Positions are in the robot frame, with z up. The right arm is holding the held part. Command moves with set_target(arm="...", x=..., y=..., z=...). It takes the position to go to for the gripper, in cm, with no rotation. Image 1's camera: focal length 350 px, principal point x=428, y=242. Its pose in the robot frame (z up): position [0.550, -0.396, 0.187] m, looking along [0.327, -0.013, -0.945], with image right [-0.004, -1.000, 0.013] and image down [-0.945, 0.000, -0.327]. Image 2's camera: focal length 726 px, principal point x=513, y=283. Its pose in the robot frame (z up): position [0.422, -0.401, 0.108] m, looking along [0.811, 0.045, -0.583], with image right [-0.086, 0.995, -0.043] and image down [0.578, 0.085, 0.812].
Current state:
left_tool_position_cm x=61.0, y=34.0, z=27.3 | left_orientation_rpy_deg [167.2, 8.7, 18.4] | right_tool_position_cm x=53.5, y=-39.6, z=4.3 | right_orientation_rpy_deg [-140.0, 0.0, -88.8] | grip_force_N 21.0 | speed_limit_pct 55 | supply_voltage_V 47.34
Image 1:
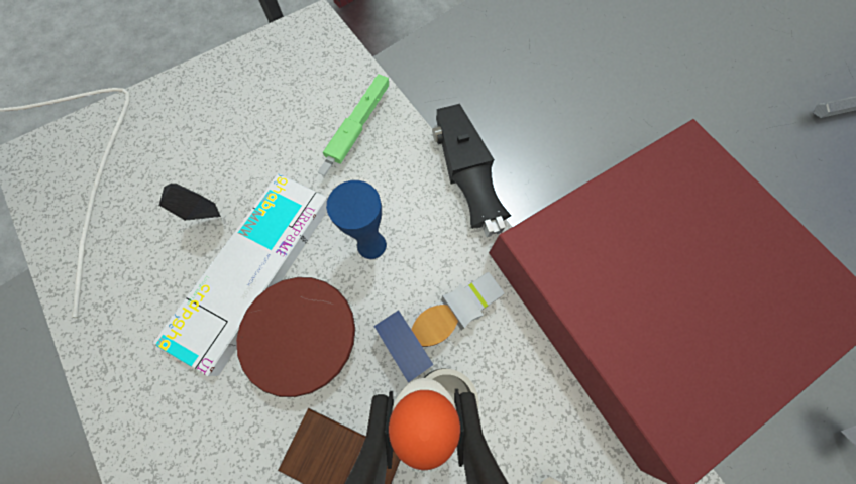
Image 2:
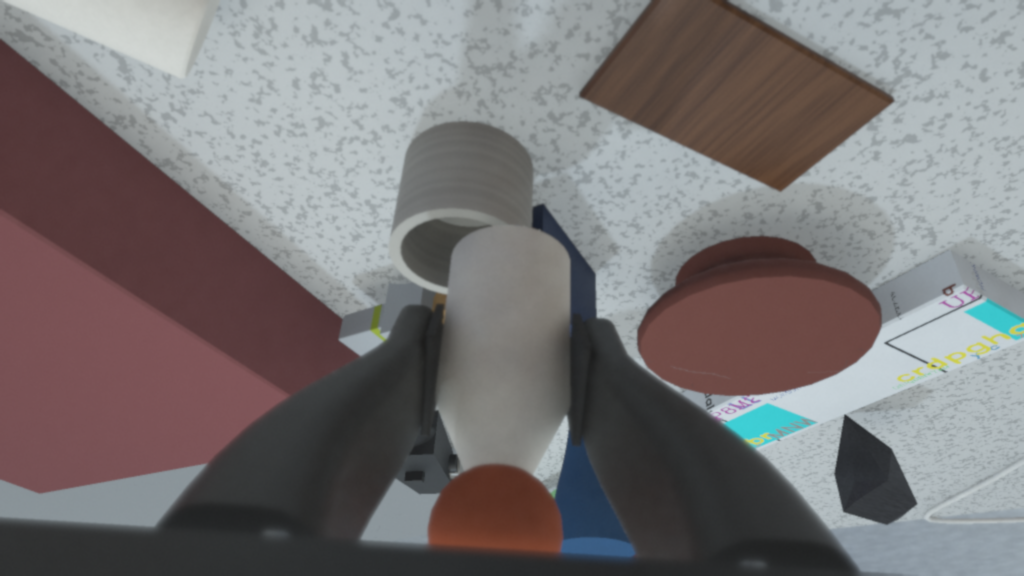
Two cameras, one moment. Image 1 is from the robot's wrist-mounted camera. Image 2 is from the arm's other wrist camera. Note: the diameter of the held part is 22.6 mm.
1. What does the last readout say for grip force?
21.0 N
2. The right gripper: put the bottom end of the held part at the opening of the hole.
set_target(arm="right", x=53.6, y=-40.6, z=4.2)
